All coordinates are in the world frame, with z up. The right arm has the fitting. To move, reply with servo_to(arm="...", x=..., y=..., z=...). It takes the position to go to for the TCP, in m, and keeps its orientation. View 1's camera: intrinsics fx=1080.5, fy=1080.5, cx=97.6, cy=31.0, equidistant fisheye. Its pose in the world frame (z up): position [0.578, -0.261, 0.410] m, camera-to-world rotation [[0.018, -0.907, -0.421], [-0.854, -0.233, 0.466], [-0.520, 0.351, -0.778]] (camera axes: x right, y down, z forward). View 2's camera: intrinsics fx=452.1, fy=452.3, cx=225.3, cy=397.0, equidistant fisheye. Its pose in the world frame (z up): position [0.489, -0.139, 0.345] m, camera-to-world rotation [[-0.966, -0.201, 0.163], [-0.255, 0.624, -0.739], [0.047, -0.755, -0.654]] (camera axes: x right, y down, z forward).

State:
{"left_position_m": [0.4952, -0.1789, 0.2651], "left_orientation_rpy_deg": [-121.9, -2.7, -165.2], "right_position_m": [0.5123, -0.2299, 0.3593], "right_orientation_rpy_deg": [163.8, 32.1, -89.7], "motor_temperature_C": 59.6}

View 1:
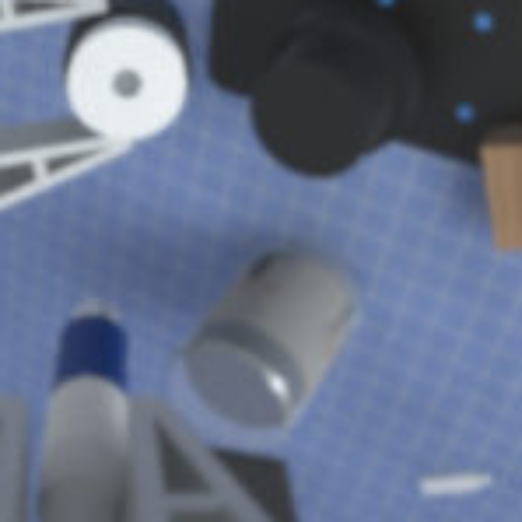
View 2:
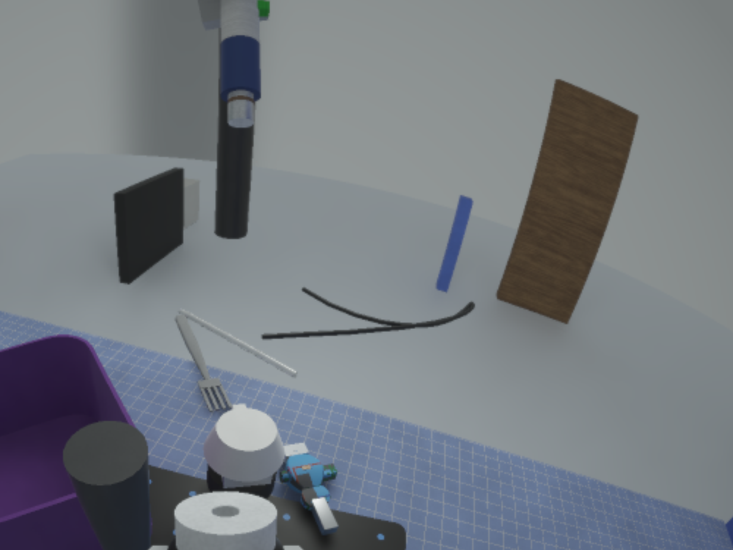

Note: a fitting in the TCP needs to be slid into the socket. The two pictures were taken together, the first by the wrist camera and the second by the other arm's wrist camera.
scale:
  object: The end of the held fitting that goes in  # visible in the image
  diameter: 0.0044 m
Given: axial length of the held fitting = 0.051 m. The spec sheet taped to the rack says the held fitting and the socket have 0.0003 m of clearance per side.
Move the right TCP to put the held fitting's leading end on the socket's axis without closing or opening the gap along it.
servo_to(arm="right", x=0.5153, y=-0.2317, z=0.3577)
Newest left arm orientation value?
[-121.9, -2.7, -165.2]
